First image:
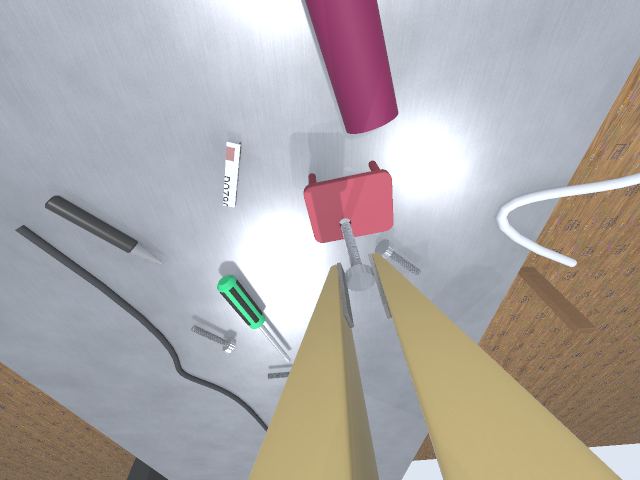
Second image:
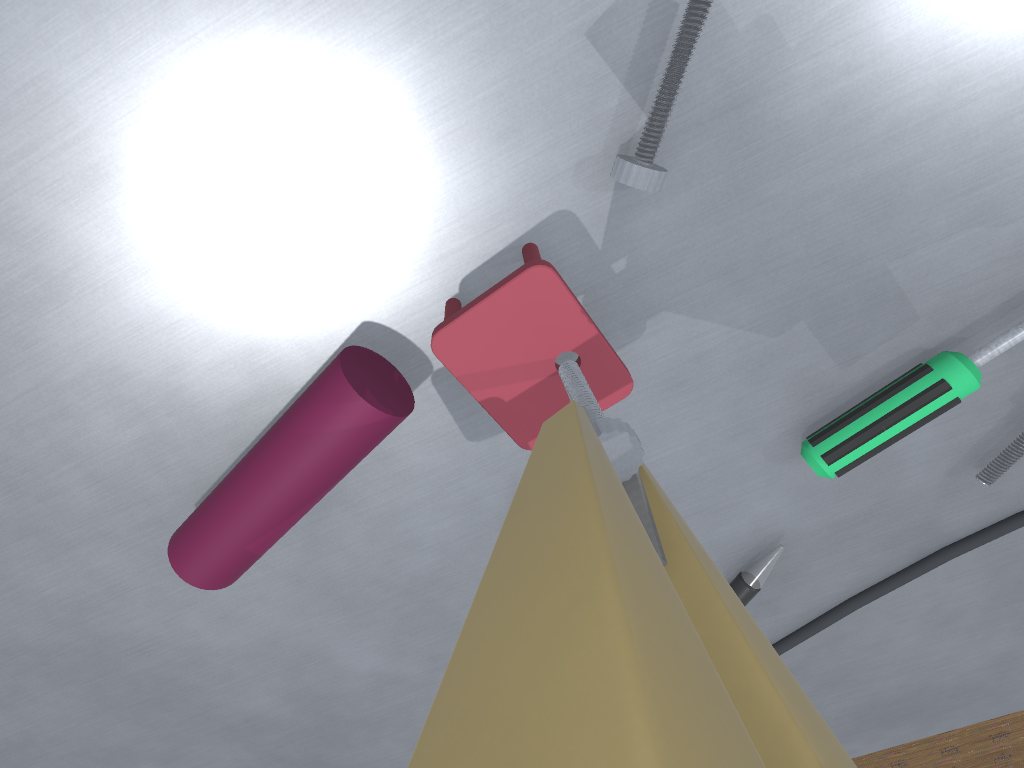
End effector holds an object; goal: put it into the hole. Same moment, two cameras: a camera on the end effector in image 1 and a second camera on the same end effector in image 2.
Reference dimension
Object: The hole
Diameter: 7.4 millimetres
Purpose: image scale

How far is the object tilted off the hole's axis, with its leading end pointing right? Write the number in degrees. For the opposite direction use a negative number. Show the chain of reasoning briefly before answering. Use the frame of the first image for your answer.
Leading end at (345, 225)
30 mm back along its center line: (355, 261)
If it were straight, that would be at (353, 258)
The difference has a component of 1.3 px right
At about 1.95 px/mm, that's 1.3 / 1.95 = 0.7 mm
Its back end leans asin(0.7 / 30) = 1° that way, so its leading end points left
So: -1
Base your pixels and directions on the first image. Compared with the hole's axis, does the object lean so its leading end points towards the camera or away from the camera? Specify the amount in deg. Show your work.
Leading end at (345, 225)
30 mm back along its center line: (355, 261)
If it were straight, that would be at (353, 258)
The difference has a component of 4.3 px away from the camera
At about 1.45 px/mm, that's 4.3 / 1.45 = 3.0 mm
Its back end leans asin(3.0 / 30) = 6° that way, so its leading end points towards the camera
So: towards, 6°
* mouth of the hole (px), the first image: (345, 223)
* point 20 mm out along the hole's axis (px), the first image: (349, 243)
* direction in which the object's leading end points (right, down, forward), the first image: [-0.10, -0.66, 0.74]
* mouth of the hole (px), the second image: (568, 362)
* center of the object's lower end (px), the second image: (568, 369)
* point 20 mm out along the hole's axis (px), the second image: (579, 402)
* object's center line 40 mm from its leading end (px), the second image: (606, 449)
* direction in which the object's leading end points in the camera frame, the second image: [-0.12, -0.46, 0.88]
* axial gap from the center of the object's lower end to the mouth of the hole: 3.1 mm
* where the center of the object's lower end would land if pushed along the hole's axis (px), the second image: (566, 363)
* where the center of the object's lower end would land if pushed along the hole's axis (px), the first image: (345, 222)
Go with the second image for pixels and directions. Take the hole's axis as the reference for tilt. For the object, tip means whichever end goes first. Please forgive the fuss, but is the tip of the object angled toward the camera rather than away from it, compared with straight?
No
